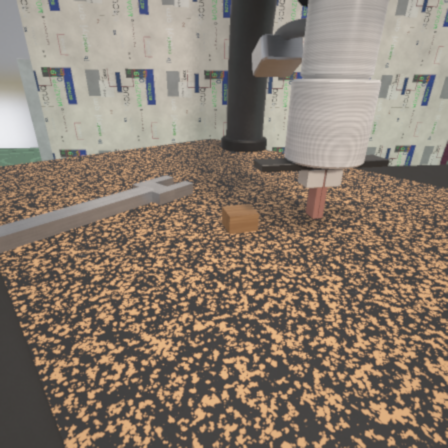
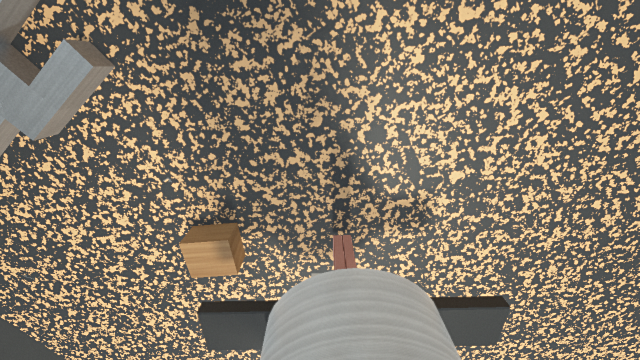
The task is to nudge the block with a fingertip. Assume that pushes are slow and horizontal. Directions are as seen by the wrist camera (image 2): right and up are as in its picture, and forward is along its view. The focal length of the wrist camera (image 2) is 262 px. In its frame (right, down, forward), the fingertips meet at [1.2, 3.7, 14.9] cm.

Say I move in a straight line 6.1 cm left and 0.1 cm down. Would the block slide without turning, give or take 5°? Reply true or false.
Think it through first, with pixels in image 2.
The push goes from [341, 244] to [233, 246].
In image 2, it goes mostly left.
The center of mass is at [214, 249].
The push's line passes through the center of mass.
Pushing left, through the center of mass, slides it with almost no turn.
Answer: true

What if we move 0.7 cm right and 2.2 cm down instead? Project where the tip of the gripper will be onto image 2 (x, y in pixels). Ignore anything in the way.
[354, 283]

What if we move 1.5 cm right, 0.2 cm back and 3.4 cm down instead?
[369, 306]
